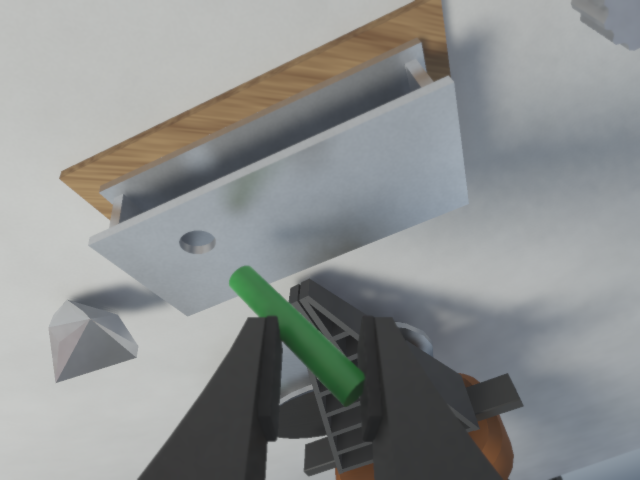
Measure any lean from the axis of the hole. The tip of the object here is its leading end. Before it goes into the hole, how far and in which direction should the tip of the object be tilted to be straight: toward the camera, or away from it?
8.8° toward the camera

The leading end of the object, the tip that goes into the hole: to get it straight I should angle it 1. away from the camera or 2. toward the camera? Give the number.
2

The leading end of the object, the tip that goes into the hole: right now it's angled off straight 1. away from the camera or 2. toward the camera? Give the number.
1

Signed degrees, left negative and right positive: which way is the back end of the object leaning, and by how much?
+29.5°

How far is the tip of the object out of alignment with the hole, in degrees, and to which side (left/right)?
29.5 degrees, left

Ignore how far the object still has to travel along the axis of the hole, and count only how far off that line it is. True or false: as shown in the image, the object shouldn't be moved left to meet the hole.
False

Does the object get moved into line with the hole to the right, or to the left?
left
